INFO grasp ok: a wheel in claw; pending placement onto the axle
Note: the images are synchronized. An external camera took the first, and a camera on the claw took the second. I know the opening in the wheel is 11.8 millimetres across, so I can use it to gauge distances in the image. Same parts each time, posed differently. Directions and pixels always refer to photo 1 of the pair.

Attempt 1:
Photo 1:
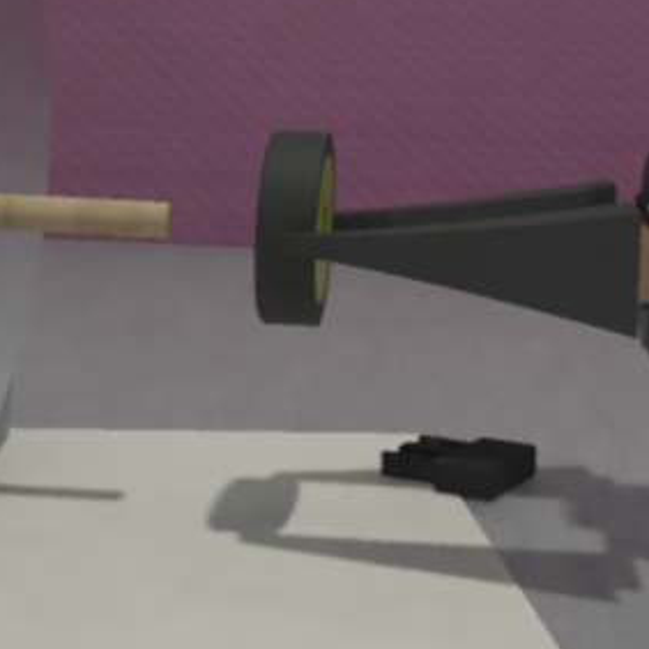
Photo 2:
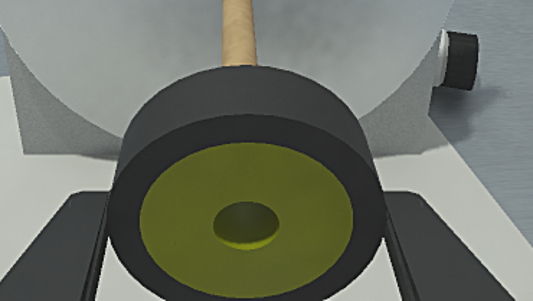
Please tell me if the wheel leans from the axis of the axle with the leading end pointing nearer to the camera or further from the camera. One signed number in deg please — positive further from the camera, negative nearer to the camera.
0

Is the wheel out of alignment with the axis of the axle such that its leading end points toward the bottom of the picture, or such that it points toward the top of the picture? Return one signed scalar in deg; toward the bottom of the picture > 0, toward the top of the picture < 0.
0

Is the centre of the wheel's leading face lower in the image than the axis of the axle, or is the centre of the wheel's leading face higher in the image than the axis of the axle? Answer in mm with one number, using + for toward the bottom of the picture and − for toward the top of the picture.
0.0

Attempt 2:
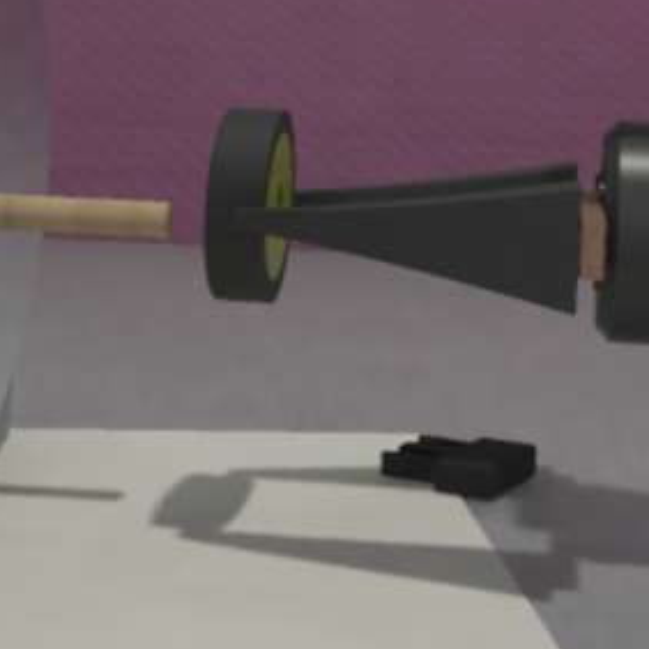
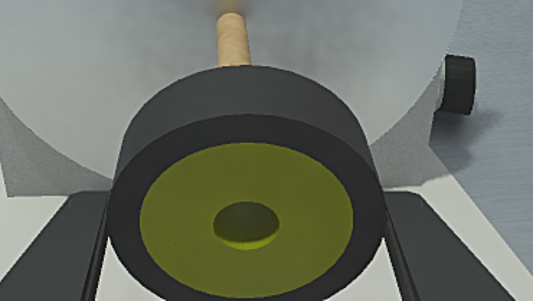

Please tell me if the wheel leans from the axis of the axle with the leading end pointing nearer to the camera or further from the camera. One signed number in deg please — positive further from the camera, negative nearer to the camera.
2

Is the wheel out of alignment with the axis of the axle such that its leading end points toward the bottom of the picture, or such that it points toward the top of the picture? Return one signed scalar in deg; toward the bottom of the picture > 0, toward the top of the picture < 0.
-1

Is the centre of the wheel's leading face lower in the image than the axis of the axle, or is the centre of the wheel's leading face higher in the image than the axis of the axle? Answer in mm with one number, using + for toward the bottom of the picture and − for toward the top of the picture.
-5.3

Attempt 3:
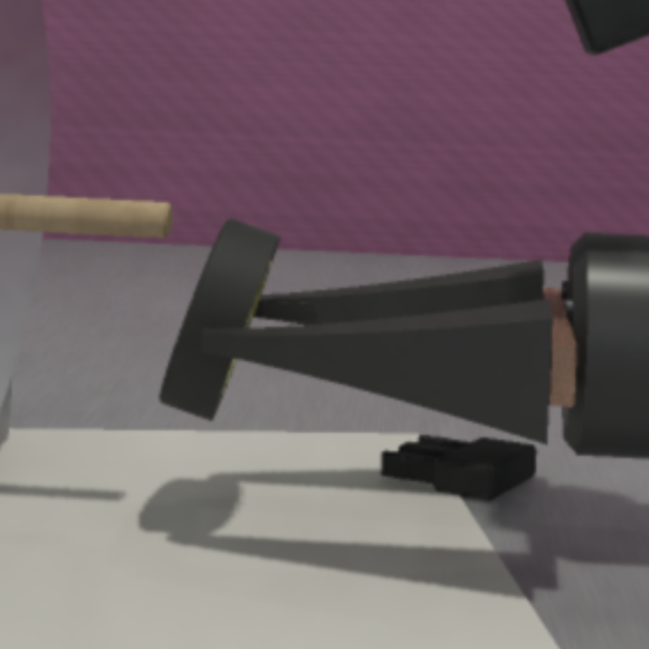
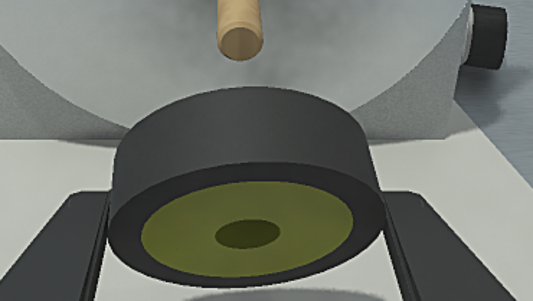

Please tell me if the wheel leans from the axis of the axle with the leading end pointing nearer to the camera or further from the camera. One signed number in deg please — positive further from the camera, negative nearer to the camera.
-6

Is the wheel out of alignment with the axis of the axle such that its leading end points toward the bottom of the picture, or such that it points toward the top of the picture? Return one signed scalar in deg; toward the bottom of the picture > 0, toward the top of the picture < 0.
-16

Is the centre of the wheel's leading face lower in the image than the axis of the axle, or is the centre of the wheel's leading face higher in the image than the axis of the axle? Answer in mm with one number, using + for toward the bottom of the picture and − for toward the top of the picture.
22.0

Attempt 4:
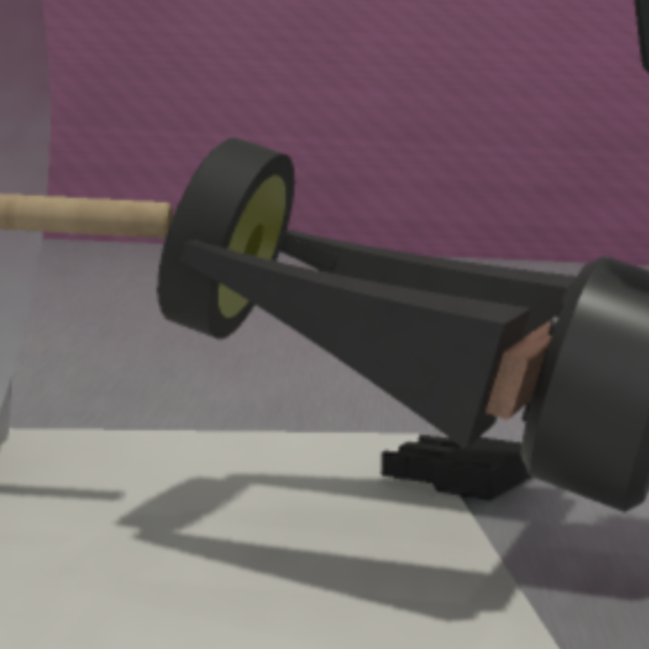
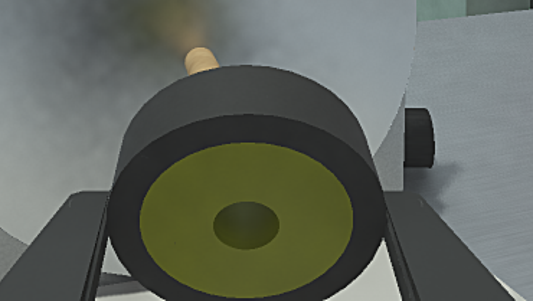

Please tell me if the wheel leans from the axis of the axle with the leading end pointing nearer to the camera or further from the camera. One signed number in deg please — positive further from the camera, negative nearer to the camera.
10

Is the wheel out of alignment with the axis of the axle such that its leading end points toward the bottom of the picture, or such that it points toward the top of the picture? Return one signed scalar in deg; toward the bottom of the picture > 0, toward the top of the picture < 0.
-16

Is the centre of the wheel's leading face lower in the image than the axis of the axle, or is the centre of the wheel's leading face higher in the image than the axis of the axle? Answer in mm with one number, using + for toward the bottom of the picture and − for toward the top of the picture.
1.4

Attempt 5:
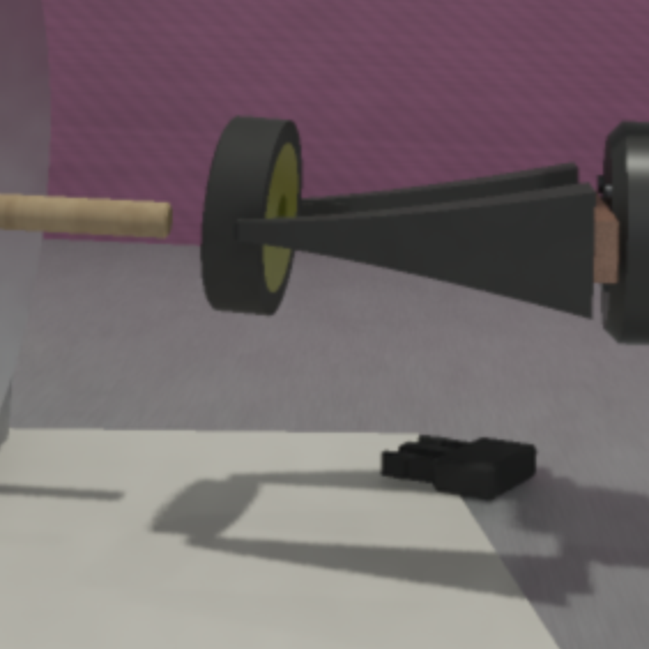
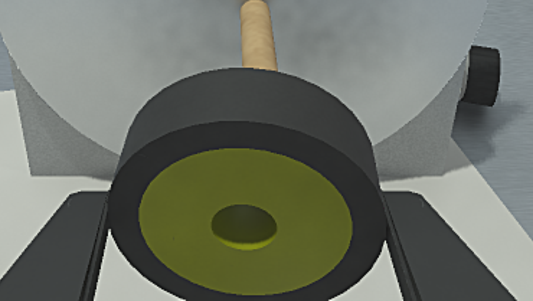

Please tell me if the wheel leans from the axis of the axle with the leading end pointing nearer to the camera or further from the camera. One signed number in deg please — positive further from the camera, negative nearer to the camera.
4

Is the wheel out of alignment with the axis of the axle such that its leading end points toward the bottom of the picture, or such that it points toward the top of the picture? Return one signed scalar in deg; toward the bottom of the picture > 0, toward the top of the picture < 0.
-2

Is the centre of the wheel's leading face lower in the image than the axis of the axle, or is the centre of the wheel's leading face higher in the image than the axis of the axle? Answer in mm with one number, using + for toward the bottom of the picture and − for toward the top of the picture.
-2.9

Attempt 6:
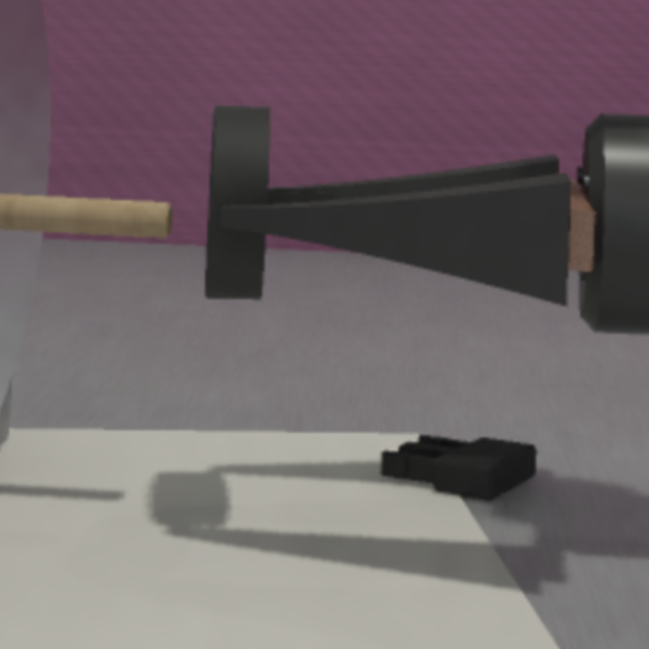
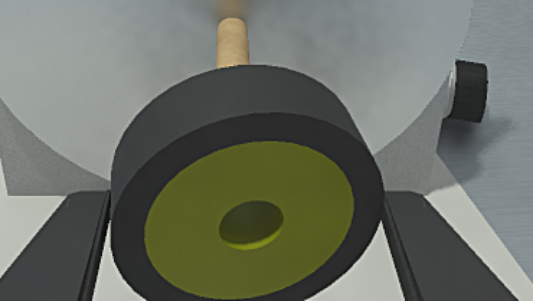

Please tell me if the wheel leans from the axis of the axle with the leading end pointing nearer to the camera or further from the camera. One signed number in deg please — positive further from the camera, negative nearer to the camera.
-9

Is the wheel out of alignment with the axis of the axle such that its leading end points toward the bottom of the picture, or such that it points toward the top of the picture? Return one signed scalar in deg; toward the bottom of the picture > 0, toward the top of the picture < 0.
1

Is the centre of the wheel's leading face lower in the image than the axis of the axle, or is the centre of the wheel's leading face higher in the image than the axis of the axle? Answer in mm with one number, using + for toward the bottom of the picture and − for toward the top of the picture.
-5.5
